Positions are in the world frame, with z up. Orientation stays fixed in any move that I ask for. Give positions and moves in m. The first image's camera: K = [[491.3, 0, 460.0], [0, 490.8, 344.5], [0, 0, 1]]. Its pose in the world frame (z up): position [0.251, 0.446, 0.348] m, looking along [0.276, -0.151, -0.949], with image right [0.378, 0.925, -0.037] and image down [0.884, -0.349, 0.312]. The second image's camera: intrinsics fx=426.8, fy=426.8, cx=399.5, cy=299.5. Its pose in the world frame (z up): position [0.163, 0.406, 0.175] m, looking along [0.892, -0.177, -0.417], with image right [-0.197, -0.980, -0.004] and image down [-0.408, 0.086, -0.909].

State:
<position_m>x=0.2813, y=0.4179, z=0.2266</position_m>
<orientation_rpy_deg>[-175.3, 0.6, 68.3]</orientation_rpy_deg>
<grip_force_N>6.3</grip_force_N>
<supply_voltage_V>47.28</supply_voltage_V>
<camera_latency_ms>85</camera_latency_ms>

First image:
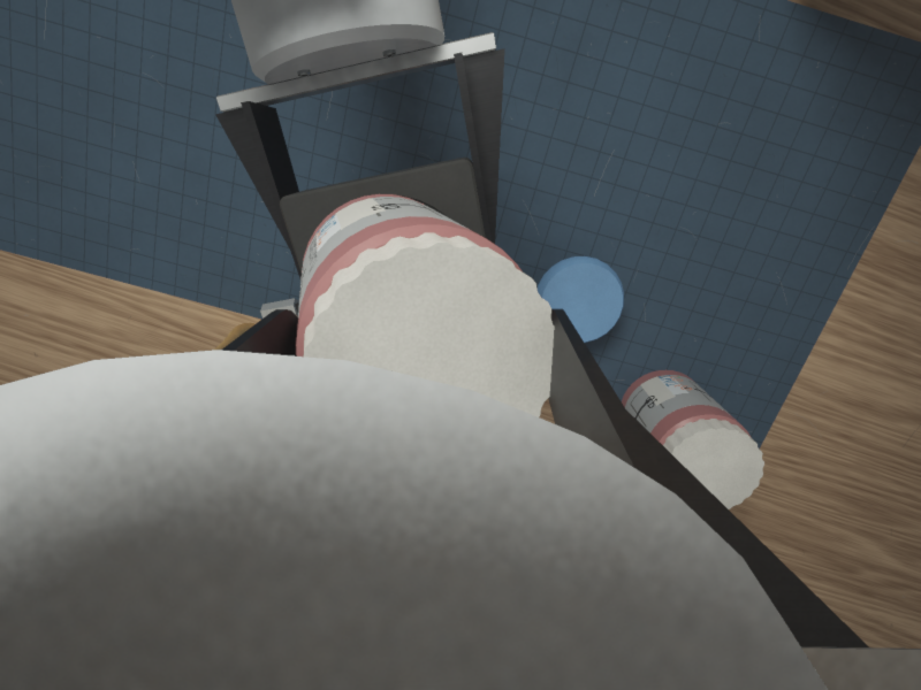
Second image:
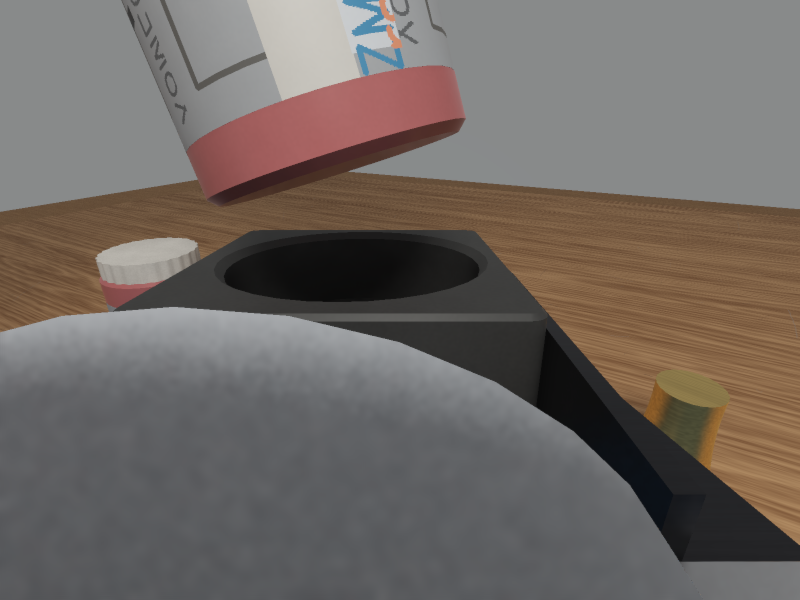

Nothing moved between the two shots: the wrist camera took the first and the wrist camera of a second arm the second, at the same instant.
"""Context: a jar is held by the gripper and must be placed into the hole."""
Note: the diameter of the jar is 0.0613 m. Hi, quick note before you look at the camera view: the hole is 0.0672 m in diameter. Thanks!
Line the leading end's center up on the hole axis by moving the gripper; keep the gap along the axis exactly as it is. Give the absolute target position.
x=0.2884, y=0.4148, z=0.2260
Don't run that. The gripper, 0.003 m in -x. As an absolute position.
x=0.2783, y=0.4179, z=0.2266
